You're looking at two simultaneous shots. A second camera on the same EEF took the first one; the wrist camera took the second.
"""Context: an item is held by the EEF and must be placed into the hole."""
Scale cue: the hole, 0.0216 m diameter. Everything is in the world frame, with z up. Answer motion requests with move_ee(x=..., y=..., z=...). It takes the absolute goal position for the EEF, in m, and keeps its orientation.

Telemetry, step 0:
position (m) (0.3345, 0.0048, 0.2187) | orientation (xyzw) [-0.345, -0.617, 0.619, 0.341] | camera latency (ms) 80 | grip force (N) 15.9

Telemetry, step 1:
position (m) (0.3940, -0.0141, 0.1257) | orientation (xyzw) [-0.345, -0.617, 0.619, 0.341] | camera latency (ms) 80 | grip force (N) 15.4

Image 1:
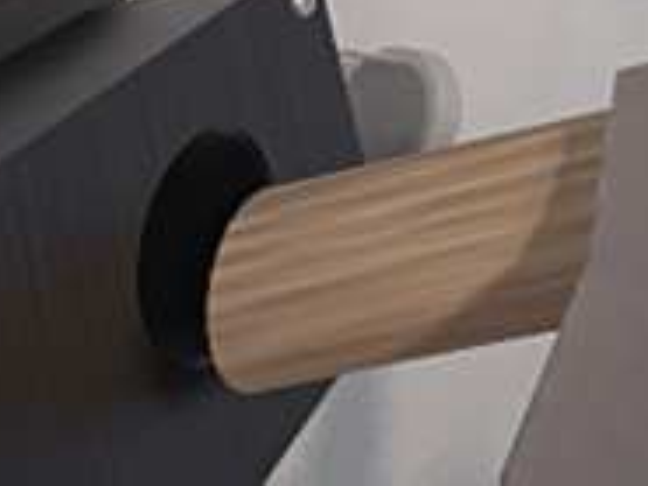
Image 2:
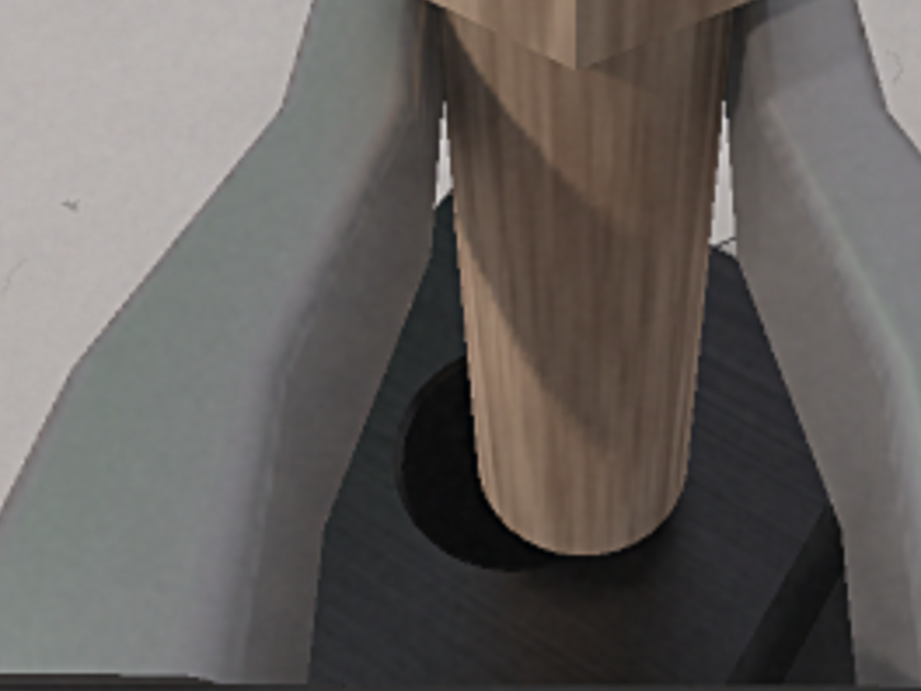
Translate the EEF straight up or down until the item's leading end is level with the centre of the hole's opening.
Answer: move_ee(x=0.3940, y=-0.0141, z=0.1210)
